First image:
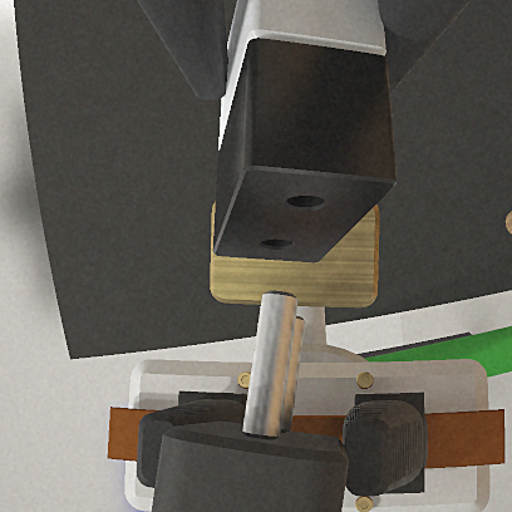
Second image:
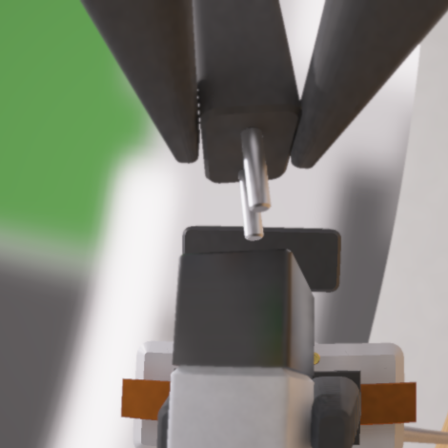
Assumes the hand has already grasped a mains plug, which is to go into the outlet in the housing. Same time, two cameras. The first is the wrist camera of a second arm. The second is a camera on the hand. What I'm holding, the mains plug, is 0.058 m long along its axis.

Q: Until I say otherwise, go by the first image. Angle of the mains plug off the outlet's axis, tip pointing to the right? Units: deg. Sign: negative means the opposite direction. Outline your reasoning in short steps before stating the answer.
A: Tip at [286, 306]
20 mm back along its center line: [266, 452]
If it were straight, that would be at [284, 454]
The difference has a component of 18.4 px to the left
At about 7.65 px/mm, that's 18.4 / 7.65 = 2.4 mm
Its back end leans asin(2.4 / 20) = 7° that way, so its tip points to the right
=> 7
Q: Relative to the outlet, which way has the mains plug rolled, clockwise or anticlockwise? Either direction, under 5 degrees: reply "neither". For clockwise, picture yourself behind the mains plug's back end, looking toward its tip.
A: anticlockwise
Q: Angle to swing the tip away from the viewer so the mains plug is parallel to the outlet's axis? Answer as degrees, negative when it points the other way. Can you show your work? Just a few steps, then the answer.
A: If it were straight, the mains plug would be seen about 79° from end-on
It's seen about 81° from end-on
Its back end leans 81 - 79 = 2° away from the viewer, so its tip points toward the viewer
=> 2
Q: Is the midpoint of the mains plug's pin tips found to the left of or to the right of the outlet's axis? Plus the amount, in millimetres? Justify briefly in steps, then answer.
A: Tip at [286, 306], outlet at [289, 226]
Gap along the axis ≈ 12.4 mm
Pushed straight in, it lands at [287, 220]
Its miss has a component of 2.2 px to the left
Scale that way ≈ 6.96 px/mm
Offset = 2.2 / 6.96 = 0.3 mm
=> left, 0.3 mm
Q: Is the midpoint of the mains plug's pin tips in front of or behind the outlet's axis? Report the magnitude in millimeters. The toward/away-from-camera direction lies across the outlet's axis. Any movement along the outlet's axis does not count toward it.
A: in front, 2.5 mm
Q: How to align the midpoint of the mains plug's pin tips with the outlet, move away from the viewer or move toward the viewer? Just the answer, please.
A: away
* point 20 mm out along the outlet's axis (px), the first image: [288, 363]
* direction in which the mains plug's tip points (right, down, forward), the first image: [0.14, -0.94, 0.32]
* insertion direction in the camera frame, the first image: [0.02, -0.93, 0.37]
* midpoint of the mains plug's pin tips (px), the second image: [257, 225]
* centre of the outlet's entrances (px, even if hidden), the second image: [257, 279]
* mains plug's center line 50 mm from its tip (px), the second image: [235, 44]
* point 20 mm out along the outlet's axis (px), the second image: [259, 187]
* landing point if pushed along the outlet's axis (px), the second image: [256, 282]
